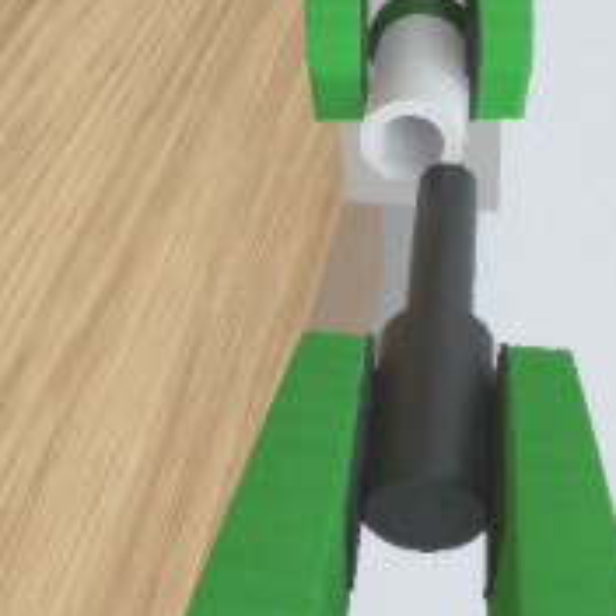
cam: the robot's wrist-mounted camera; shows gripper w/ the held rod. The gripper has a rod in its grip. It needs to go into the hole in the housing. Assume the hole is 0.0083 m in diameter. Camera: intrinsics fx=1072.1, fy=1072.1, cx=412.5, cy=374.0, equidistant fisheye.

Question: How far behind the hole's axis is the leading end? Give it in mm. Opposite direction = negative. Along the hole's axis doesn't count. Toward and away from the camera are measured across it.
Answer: 5.3
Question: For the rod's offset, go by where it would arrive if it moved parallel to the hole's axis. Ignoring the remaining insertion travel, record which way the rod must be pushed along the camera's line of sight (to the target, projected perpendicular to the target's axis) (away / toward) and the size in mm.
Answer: Toward, 5.3 mm
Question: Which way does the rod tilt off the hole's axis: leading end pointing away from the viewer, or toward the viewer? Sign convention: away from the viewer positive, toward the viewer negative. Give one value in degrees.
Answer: 1
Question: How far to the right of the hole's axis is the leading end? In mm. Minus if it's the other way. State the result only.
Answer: 5.0
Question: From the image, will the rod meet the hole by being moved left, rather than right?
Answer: Yes
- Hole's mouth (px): (411, 143)
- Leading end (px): (447, 187)
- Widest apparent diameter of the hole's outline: 67 px
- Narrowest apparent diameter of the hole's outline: 55 px
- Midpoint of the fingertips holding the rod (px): (434, 380)
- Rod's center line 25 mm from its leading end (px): (438, 322)
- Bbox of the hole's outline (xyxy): [377, 115, 444, 170]
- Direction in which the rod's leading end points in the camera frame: [0.06, -0.71, 0.70]
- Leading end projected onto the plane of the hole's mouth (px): (448, 181)
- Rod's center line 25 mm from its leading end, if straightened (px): (438, 325)
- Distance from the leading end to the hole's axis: 7.3 mm
